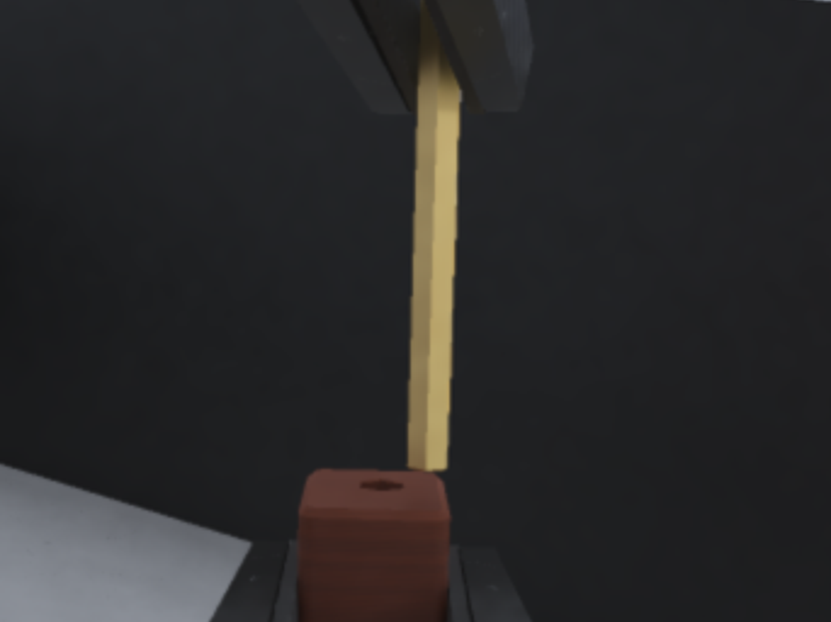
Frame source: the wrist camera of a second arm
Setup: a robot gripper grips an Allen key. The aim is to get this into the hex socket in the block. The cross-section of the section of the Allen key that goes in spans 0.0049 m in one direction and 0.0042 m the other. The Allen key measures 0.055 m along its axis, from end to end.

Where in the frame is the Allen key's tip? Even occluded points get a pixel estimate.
(427, 467)

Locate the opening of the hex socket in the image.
(381, 484)

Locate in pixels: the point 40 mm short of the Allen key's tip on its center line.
(439, 98)

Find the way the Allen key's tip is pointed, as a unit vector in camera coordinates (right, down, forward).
[-0.01, 0.98, 0.19]

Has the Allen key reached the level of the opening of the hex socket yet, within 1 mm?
no

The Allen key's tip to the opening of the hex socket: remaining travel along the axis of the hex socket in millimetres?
3 mm

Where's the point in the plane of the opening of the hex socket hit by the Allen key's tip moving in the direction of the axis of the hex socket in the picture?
(426, 493)

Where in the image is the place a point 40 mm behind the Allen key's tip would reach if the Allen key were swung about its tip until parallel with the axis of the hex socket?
(439, 98)

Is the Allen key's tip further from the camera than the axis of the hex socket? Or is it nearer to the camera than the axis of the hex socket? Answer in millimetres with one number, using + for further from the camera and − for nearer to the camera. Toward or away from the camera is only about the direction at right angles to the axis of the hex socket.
-3

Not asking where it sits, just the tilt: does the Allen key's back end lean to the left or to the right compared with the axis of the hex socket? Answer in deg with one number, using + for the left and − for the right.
0

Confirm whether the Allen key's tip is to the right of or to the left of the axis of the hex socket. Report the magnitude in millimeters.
right, 5 mm
